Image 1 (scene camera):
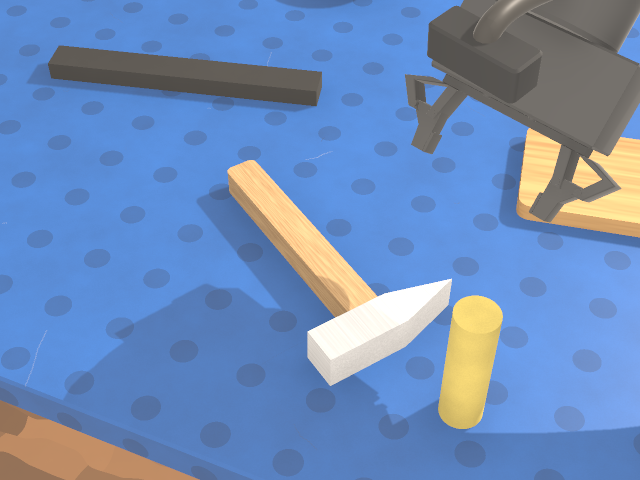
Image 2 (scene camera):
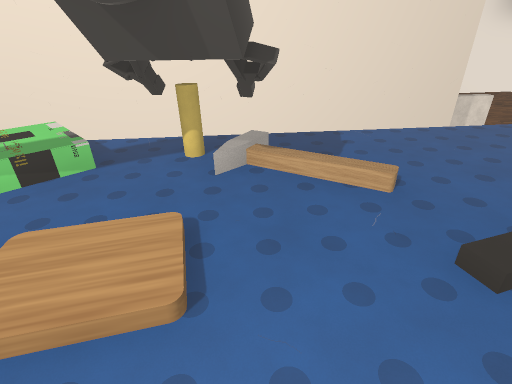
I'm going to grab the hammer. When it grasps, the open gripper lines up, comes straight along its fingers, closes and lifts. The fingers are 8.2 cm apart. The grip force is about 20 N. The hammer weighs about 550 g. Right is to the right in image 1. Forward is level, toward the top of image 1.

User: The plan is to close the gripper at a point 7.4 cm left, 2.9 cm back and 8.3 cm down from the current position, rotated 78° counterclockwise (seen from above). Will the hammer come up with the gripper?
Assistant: Yes
